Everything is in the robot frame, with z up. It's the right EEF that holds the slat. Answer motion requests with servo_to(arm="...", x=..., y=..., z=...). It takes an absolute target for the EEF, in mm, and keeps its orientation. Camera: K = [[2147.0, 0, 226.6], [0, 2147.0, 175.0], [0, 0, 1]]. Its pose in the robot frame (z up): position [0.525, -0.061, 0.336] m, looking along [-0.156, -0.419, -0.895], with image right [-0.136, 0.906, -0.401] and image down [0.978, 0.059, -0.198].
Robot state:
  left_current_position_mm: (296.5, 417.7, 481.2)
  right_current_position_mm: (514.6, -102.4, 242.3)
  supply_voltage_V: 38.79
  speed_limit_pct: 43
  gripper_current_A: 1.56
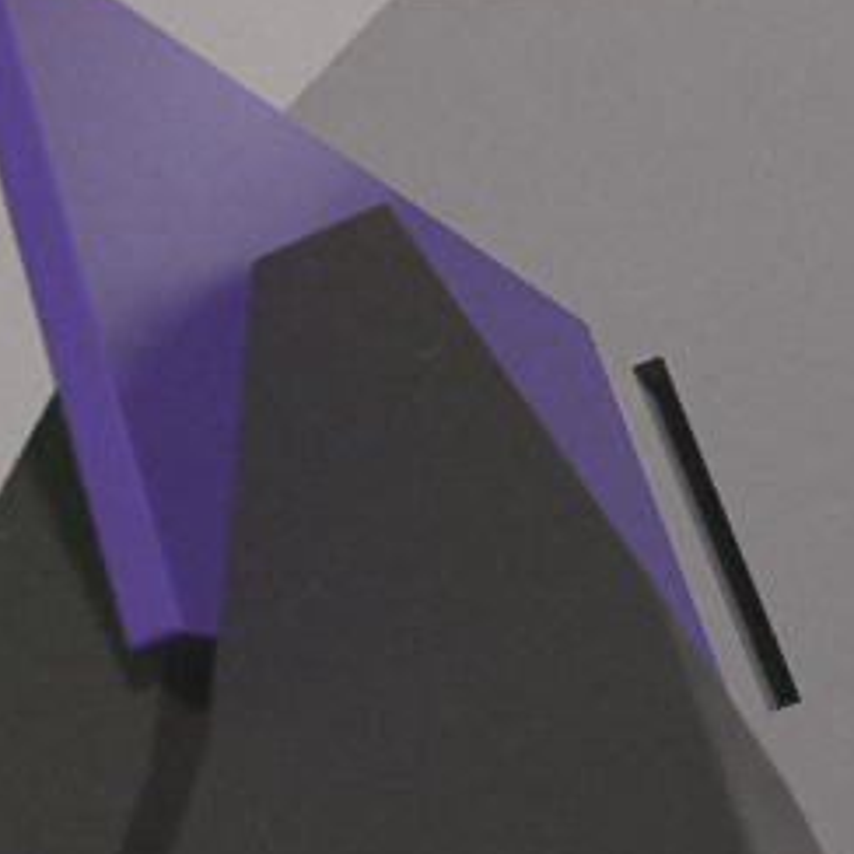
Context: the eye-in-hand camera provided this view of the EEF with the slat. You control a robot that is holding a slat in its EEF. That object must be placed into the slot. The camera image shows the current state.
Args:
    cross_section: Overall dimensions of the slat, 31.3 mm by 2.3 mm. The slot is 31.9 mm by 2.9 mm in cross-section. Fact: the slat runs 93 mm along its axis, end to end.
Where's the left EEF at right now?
(296.5, 417.7, 481.2)
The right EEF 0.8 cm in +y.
servo_to(arm="right", x=514.6, y=-94.4, z=242.3)
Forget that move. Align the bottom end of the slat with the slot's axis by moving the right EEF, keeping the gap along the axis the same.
servo_to(arm="right", x=514.4, y=-102.3, z=242.3)
